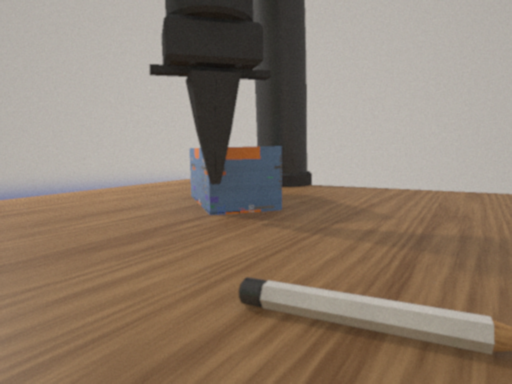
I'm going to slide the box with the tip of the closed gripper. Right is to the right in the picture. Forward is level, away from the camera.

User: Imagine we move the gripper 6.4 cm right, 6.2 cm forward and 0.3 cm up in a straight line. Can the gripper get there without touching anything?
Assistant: No
